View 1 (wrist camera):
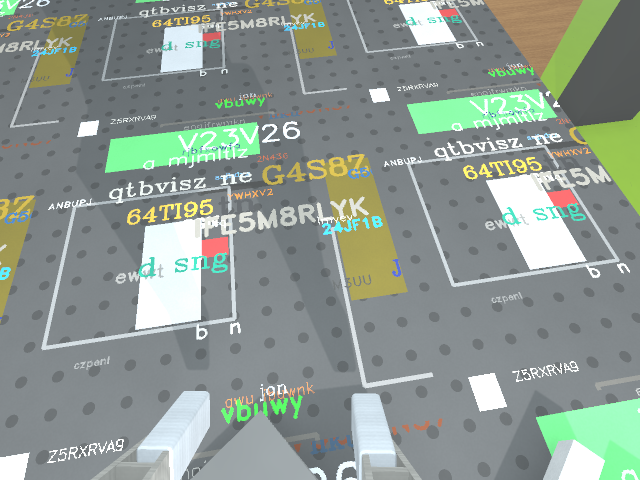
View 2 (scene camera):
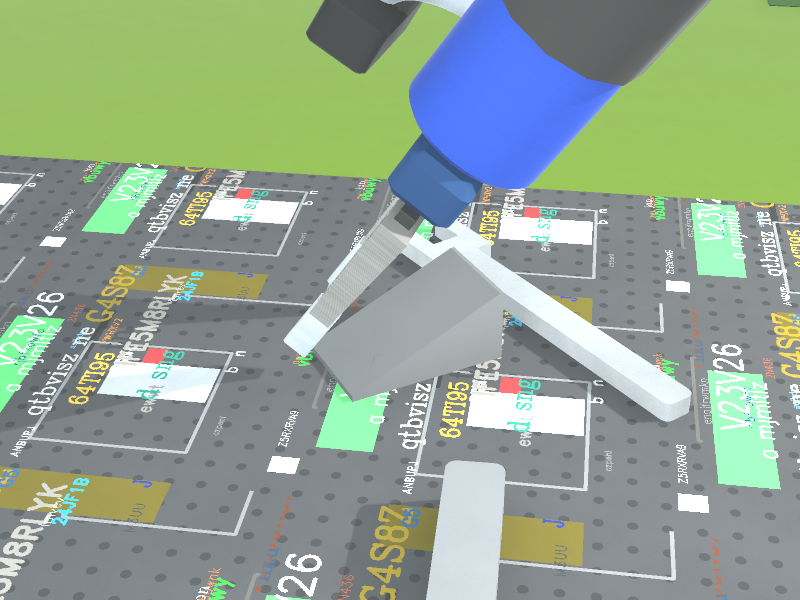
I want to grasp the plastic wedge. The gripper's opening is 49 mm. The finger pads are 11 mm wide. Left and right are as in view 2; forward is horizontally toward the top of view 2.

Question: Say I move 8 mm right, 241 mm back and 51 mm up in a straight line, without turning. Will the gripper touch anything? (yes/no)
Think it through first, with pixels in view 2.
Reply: Path of the gripper's tip: (319, 313) to (297, 585)
Height above the table: 16 mm to 67 mm
Nothing is in the way.
Answer: no
